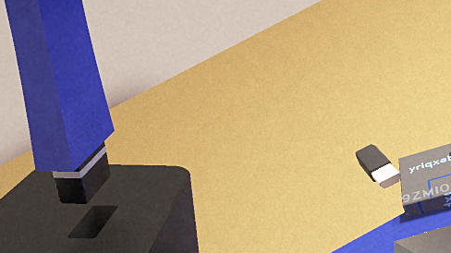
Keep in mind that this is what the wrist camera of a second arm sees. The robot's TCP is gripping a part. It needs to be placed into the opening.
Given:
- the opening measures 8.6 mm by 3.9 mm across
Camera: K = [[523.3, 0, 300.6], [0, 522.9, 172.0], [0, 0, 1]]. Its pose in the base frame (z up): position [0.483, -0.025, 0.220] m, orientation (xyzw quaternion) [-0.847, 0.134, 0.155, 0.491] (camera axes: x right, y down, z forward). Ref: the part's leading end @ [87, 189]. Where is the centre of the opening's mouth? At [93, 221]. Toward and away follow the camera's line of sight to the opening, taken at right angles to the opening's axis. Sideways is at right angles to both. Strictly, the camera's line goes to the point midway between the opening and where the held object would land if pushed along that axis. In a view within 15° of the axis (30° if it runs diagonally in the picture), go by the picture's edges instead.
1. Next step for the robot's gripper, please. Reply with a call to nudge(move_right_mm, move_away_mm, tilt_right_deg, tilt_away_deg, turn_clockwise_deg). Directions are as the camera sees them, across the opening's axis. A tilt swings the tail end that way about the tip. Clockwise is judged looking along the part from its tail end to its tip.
nudge(0.0, 0.0, 0, 0, 0)
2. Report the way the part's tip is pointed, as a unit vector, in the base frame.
[-0.39, -0.04, -0.92]
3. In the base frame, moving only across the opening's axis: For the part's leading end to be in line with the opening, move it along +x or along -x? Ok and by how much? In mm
0.0 mm
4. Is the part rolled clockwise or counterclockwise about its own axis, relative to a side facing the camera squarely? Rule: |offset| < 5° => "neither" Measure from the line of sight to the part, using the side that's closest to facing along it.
Clockwise
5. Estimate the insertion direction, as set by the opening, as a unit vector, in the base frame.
[-0.39, -0.04, -0.92]
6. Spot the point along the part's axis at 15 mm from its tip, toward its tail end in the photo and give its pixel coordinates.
[63, 81]
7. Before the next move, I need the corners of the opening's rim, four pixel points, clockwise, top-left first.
[93, 205], [118, 205], [94, 238], [66, 237]
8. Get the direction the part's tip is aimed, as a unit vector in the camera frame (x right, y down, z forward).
[0.01, 0.89, 0.45]
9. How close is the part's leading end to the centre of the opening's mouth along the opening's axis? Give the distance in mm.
5.1 mm
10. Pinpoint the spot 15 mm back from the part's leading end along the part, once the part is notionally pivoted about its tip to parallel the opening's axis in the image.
[63, 81]
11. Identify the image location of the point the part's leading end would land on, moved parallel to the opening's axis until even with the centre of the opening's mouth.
[93, 221]
